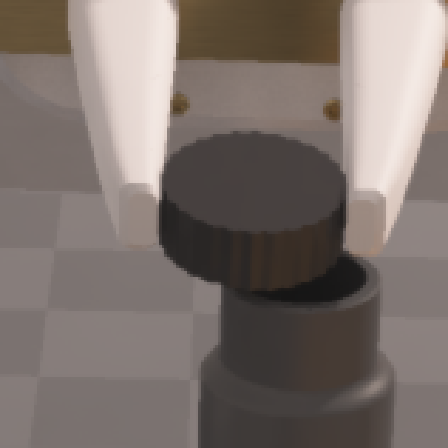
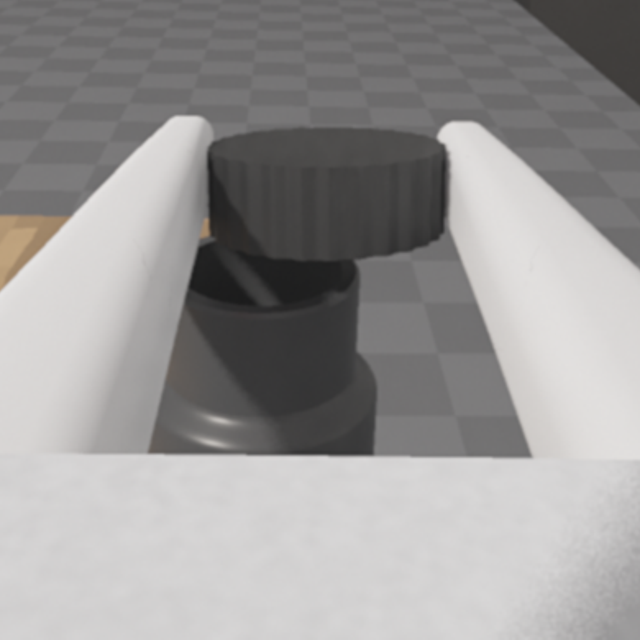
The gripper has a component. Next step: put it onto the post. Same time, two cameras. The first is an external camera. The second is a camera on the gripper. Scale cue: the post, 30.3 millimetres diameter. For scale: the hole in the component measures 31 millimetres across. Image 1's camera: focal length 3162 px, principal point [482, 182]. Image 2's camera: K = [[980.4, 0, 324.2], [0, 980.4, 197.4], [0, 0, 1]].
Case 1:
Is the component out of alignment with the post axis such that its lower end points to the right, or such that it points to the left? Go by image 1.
Left
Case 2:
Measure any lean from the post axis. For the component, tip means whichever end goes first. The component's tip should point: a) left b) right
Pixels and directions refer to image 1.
b
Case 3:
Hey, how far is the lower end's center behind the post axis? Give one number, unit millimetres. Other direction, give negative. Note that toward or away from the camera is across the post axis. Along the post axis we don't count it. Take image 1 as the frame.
+0.6
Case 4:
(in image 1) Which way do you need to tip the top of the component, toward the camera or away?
away
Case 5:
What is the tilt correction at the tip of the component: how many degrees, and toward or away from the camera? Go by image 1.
9° toward the camera
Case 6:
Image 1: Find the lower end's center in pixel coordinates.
[250, 237]
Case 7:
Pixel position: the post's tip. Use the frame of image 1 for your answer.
[301, 275]
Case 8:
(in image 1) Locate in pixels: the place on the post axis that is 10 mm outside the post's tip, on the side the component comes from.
[303, 226]
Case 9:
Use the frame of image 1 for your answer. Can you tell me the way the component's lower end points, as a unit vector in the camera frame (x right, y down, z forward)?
[-0.09, 0.84, 0.53]
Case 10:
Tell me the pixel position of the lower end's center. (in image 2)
[326, 227]
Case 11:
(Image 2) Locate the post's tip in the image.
[260, 267]
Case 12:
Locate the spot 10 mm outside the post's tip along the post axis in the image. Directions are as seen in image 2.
[261, 206]
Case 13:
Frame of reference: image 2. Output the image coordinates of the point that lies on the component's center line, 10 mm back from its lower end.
[326, 161]
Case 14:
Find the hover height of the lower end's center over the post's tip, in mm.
7.0 mm
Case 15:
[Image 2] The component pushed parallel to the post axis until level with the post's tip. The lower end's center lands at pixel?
[325, 270]
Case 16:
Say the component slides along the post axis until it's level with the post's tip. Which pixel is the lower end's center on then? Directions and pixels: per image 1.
[249, 272]
